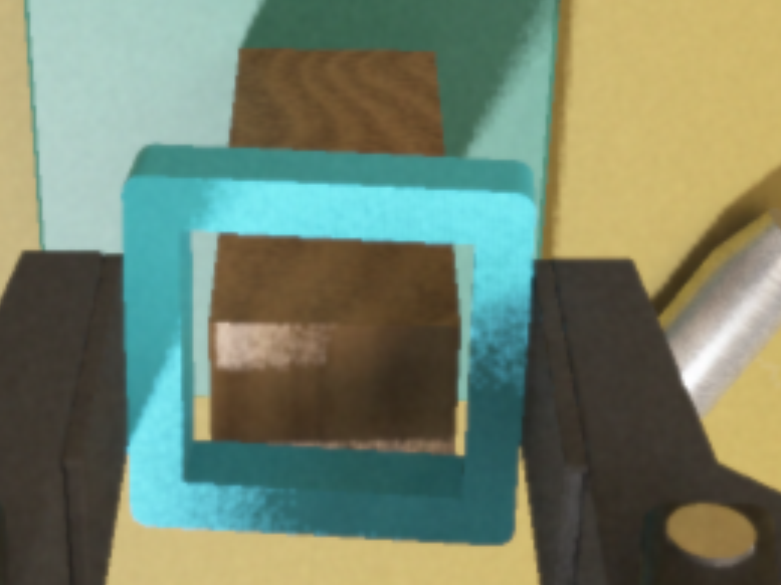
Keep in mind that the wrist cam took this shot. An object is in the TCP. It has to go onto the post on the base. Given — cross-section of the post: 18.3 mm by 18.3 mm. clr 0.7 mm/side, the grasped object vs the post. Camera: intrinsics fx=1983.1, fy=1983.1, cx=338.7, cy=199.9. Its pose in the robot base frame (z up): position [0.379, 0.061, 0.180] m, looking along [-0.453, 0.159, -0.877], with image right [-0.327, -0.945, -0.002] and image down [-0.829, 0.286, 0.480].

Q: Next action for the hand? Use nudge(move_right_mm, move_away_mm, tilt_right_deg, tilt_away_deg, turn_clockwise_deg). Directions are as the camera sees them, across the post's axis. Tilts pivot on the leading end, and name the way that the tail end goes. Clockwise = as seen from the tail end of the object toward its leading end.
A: nudge(0.2, 10.2, 4, 5, 0)

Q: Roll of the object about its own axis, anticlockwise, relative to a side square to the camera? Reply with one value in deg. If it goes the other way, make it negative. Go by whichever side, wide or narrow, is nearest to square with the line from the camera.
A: 8

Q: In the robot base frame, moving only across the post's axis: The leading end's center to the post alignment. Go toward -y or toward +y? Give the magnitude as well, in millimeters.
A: 3.2 mm +y

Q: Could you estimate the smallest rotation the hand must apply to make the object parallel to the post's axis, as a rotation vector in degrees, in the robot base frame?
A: [2, -6, 0]
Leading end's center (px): (331,327)
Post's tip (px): (333,429)
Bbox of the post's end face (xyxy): [208, 323, 461, 528]
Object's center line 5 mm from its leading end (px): (325,361)
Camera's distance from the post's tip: 14.8 cm
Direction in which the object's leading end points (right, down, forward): [0.08, -0.41, 0.91]
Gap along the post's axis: 2.1 mm
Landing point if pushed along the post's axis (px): (331,311)
